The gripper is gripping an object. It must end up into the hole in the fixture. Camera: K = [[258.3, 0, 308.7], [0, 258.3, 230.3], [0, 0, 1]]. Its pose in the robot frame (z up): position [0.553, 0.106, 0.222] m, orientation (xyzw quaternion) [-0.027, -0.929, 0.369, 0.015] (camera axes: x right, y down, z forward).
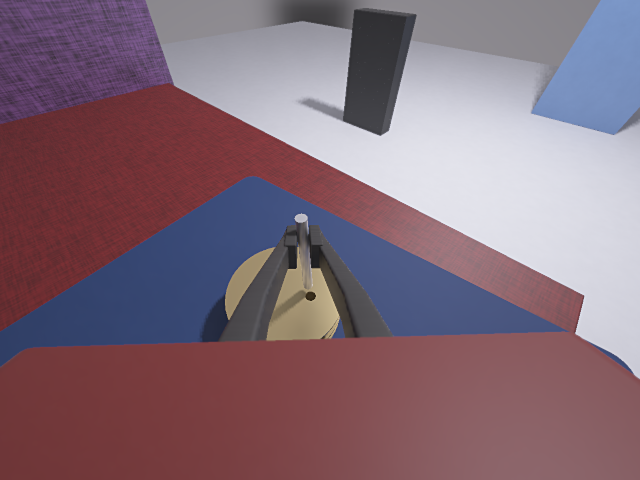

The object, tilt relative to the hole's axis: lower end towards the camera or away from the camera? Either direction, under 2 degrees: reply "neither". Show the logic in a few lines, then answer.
Lower end at [308, 285]
50 mm back along its center line: [304, 246]
If it were straight, that would be at [308, 246]
The difference has a component of 0.0 px towards the camera
At about 1.12 px/mm, that's 0.0 / 1.12 = 0.0 mm
Its tail end leans asin(0.0 / 50) = 0° that way
=> neither

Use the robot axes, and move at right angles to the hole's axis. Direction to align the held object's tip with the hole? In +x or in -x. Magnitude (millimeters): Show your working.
Move right ≈ 2.2 mm, along [-1.00, 0.07, 0.00]
Move away from the camera ≈ -6.3 mm, along [-0.07, -1.00, 0.00]
x: 2.2 × -1.0 + -6.3 × -0.07 = -1.8 mm
=> -x, 1.8 mm

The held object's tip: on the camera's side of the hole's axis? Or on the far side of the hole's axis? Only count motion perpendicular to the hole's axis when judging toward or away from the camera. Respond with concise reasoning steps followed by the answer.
Lower end at [308, 285], hole at [310, 296]
Gap along the axis ≈ 6.6 mm
Pushed straight in, it lands at [308, 289]
Its miss has a component of 6.7 px away from the camera
Scale that way ≈ 1.06 px/mm
Offset = 6.7 / 1.06 = 6.3 mm
=> far side

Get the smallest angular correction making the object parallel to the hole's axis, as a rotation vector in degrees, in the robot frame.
[0, -3, 0]

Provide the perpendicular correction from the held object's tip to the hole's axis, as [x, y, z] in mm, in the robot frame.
[-1.7, 6.5, 0.0]

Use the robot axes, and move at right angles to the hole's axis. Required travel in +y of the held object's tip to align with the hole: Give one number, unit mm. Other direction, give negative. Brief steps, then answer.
Move right ≈ 2.2 mm, along [-1.00, 0.07, 0.00]
Move away from the camera ≈ -6.3 mm, along [-0.07, -1.00, 0.00]
y: 2.2 × 0.07 + -6.3 × -1.0 = 6.5 mm
=> 6.5

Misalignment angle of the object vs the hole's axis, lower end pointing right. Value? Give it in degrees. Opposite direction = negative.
3

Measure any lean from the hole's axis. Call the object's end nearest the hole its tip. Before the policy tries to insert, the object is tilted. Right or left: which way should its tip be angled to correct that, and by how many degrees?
Left, 3 degrees

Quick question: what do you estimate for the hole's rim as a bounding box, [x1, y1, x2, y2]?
[305, 291, 315, 300]

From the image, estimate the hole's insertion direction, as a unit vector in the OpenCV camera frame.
[-0.01, 0.69, 0.73]
